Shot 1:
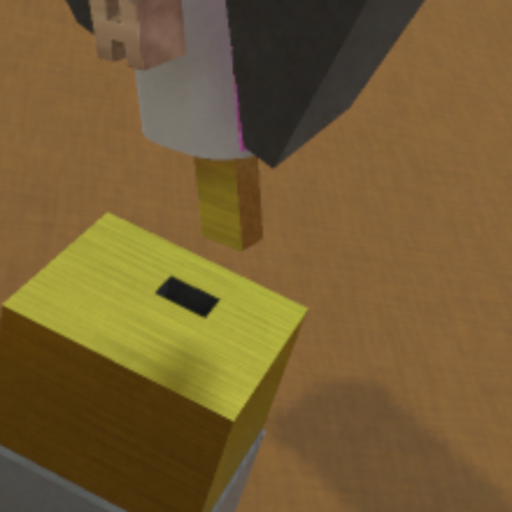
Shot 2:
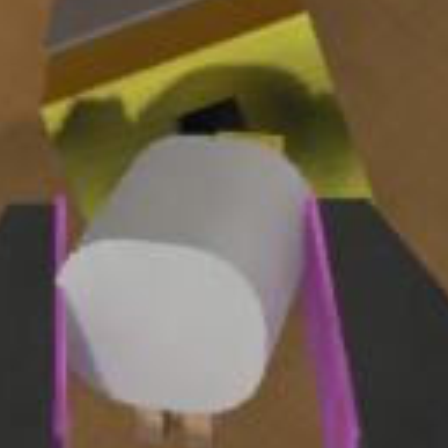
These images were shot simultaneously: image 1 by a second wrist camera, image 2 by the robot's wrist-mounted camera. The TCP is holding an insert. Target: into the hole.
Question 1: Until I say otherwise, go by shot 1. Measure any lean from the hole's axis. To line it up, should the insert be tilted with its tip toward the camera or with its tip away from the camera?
Tilt it 5.1° with its tip away from the camera.

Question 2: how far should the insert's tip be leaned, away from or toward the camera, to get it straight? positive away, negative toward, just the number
+5.1°

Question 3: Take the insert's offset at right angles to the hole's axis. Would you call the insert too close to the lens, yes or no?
Yes

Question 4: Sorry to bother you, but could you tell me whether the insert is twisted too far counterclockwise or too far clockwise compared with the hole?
Clockwise

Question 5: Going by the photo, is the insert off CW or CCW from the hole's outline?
It's off 18.1° CW.

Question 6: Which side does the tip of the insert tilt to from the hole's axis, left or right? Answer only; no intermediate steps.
right

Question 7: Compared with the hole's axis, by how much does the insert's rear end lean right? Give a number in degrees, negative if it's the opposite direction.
-18.2

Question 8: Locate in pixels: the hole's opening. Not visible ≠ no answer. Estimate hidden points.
(187, 296)

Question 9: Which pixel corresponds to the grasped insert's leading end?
(232, 238)

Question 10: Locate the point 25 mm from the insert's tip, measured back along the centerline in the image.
(216, 43)

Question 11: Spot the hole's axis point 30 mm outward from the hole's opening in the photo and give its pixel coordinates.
(240, 103)

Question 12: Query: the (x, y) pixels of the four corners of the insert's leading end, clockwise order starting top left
(202, 236), (223, 224), (263, 239), (242, 252)

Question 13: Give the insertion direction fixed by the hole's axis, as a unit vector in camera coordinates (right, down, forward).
[-0.27, 0.75, 0.60]

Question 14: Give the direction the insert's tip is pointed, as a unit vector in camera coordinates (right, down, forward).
[0.03, 0.85, 0.53]

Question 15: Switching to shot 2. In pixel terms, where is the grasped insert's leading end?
(251, 149)

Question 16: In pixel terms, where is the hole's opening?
(210, 126)

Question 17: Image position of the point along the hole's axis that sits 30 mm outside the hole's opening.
(232, 220)

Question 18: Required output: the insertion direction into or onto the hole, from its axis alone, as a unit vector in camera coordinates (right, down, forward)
[0.08, -0.26, 0.96]

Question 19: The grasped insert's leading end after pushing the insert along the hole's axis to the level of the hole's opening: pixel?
(241, 116)

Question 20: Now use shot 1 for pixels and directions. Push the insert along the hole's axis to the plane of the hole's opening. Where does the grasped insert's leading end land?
(211, 308)

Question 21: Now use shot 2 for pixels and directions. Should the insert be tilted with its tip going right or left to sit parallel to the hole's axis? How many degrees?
left, 18.7 degrees

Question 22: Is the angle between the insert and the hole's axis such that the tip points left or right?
right
